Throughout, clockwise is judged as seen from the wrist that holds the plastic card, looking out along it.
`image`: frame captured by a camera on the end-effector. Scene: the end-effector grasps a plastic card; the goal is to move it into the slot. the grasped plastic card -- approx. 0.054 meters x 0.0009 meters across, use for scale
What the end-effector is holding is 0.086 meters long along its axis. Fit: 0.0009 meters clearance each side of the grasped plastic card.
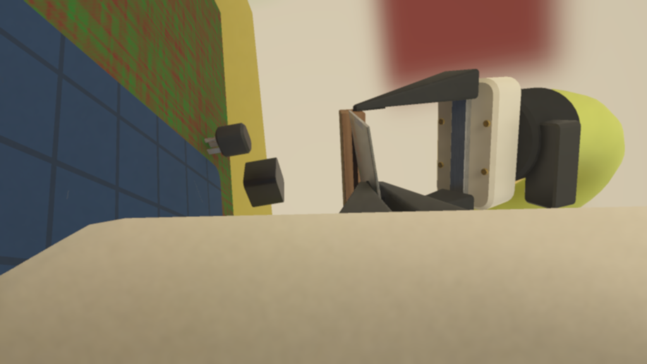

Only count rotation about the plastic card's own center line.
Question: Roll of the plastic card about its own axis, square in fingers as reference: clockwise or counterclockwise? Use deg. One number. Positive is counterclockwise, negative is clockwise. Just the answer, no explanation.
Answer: 9

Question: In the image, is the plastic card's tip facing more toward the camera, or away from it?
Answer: away
